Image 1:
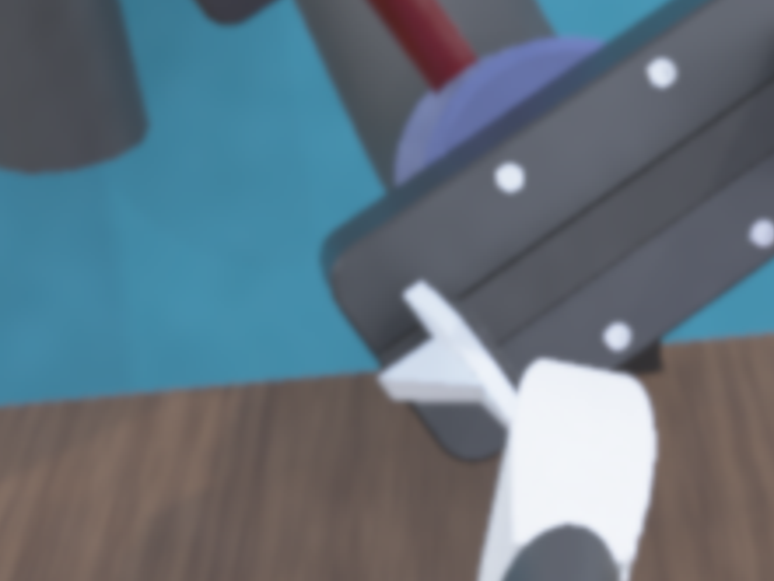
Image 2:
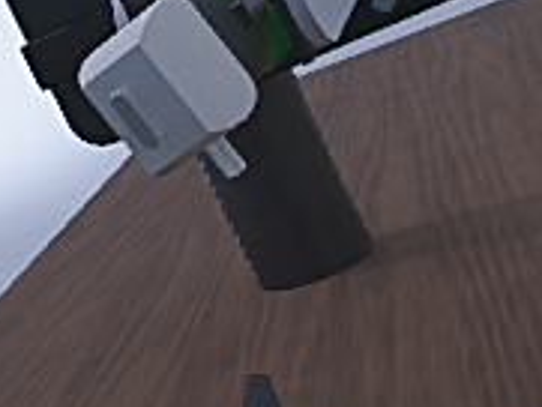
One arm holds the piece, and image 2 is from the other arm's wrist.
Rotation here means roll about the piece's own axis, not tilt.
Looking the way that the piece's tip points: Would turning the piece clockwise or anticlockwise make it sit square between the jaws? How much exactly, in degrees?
Anticlockwise, 13 deg
